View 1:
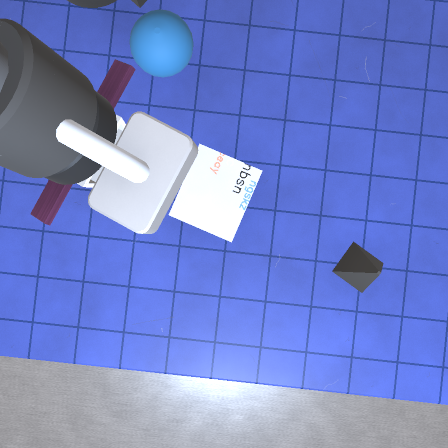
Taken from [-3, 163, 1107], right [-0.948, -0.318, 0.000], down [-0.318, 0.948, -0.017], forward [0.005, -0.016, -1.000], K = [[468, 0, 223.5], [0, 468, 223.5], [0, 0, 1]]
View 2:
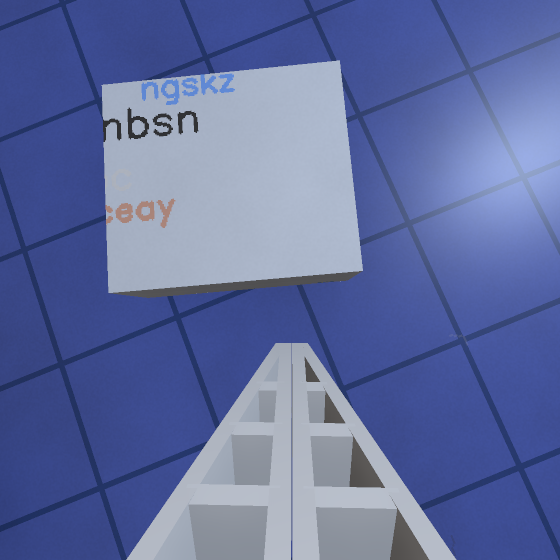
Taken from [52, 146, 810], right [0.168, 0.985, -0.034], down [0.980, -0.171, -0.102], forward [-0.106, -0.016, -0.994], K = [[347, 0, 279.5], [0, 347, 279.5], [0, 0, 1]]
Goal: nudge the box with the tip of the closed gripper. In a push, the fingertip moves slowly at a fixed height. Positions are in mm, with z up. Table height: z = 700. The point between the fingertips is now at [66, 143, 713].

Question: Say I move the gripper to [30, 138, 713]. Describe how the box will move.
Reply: It slides along with almost no turn.

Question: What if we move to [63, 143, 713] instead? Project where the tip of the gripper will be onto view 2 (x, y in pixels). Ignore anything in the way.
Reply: [287, 358]
